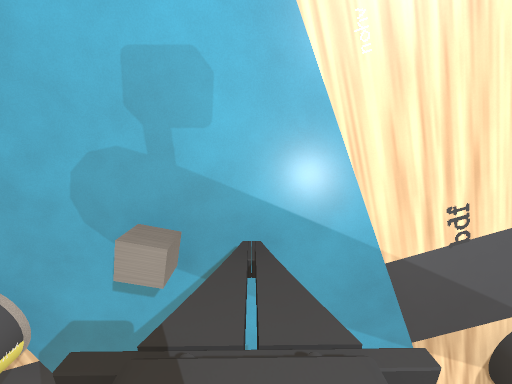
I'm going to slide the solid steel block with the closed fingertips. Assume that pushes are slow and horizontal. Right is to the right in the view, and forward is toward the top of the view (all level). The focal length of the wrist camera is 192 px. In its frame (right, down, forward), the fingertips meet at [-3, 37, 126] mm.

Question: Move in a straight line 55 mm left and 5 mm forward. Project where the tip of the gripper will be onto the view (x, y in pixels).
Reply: [165, 242]

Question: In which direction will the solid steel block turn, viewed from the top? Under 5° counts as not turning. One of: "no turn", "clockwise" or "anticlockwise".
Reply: anticlockwise
